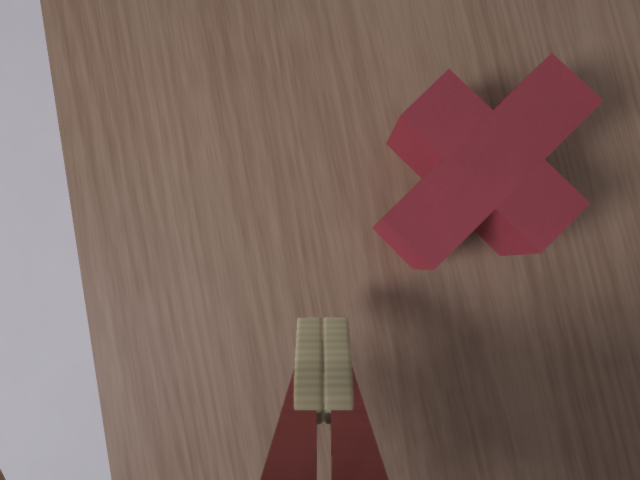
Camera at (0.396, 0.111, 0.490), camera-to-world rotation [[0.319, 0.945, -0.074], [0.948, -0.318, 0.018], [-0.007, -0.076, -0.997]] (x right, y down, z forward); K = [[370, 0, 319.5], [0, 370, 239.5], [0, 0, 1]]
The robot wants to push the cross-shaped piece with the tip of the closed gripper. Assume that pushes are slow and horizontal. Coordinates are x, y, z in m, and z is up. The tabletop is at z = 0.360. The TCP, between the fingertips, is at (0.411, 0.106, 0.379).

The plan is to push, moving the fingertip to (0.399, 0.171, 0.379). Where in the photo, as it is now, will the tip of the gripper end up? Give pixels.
(512, 215)

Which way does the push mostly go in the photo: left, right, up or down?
right

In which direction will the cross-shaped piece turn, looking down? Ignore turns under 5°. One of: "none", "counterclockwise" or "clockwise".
counterclockwise
